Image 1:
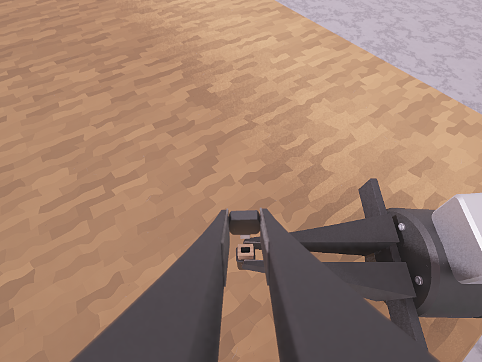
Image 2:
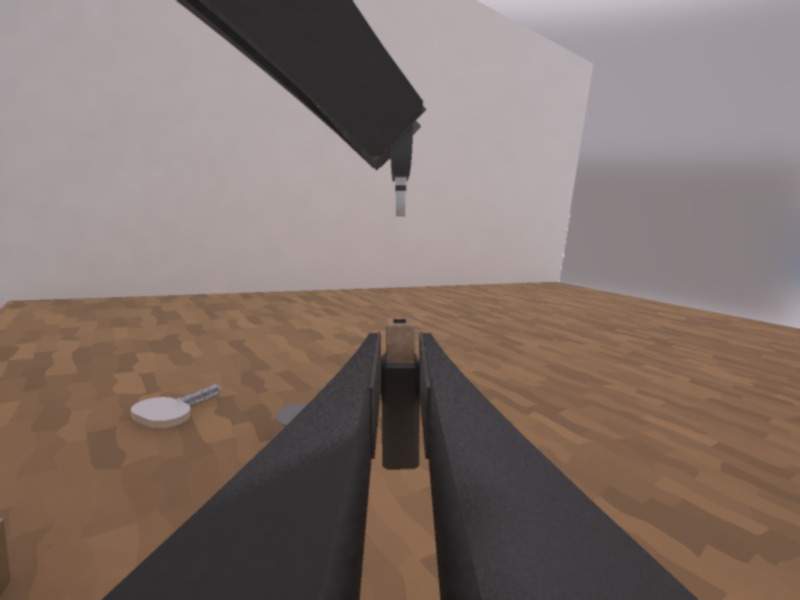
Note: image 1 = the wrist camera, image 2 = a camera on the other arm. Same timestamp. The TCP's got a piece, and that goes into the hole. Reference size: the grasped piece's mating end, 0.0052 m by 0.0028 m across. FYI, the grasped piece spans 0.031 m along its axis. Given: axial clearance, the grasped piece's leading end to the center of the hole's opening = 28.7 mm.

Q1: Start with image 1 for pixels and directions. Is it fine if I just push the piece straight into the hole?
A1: Yes. It's lined up and straight, so guide it straight in.

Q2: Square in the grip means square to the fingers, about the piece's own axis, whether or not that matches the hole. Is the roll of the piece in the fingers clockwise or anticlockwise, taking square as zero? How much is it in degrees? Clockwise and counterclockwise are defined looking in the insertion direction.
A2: Can't tell exactly from this view: probably between 7.0 deg clockwise and 22.0 deg anticlockwise. A closer look or another angle would help.
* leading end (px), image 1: x=245, y=236
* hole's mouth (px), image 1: x=245, y=249
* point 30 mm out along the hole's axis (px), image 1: x=245, y=236
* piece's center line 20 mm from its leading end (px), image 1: x=244, y=223
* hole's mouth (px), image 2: x=399, y=321
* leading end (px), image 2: x=400, y=216
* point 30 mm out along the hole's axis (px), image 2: x=399, y=211
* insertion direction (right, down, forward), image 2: [0.00, 0.99, 0.16]
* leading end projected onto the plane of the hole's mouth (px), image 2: x=400, y=321
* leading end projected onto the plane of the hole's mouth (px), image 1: x=245, y=249
